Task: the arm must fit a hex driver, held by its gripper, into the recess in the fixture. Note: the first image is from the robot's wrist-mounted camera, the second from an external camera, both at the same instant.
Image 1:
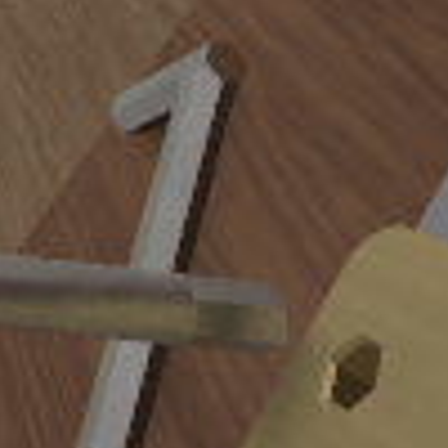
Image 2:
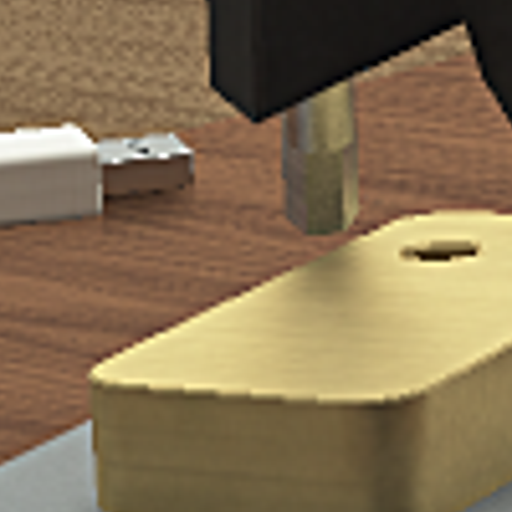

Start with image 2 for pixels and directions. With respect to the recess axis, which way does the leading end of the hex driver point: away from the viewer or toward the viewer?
Away
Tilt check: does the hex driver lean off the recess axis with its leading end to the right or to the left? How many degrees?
Left, 2°
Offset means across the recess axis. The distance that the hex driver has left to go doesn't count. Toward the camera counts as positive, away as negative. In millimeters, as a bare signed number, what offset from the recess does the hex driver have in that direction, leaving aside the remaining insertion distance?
-6.0
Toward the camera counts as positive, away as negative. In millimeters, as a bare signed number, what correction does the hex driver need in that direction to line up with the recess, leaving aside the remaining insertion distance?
6.0
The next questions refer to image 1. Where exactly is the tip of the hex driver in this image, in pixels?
(269, 318)
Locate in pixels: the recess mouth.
(351, 373)
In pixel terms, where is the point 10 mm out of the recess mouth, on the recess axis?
(245, 310)
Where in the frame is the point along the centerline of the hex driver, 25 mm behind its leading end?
(29, 293)
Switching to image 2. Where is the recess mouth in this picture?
(440, 250)
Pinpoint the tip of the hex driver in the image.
(322, 216)
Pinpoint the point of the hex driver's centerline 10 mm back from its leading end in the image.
(319, 128)
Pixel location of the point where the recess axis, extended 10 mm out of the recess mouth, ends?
(433, 137)
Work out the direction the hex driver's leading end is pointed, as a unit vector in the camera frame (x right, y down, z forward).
[0.03, 0.81, 0.58]
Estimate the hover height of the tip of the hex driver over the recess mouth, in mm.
2.3 mm
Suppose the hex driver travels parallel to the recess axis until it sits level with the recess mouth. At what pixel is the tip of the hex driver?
(323, 242)
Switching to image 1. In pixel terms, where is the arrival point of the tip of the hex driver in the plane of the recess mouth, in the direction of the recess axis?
(291, 331)
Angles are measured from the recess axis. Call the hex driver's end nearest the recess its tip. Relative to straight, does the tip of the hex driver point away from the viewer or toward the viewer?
away
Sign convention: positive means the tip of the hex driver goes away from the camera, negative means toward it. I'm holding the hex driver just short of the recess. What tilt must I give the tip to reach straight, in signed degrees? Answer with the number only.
-15
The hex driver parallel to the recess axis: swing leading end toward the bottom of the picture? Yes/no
Yes
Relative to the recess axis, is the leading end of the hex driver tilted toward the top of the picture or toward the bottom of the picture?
Up
